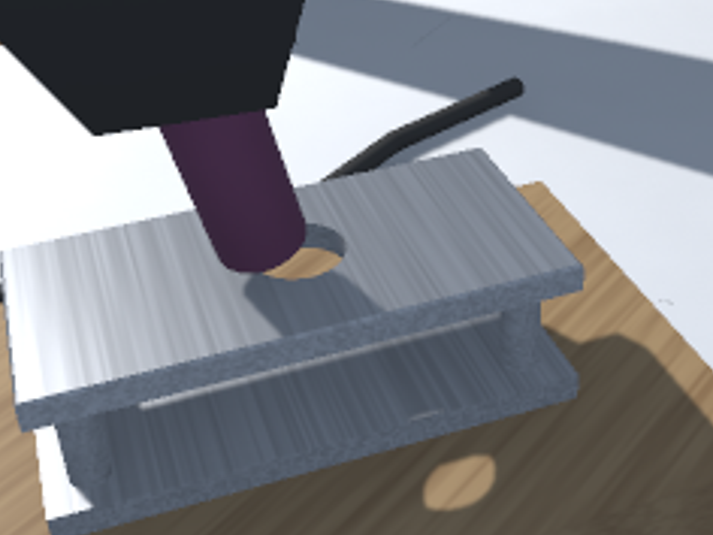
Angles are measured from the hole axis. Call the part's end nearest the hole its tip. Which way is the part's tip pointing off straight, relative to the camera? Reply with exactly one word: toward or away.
away

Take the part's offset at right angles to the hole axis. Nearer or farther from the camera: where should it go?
farther

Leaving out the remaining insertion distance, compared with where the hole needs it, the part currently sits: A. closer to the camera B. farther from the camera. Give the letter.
A

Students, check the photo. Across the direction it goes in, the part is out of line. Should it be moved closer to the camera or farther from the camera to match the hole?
Farther

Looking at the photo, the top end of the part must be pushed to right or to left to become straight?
right

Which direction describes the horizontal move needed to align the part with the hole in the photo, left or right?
Right

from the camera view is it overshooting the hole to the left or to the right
to the left
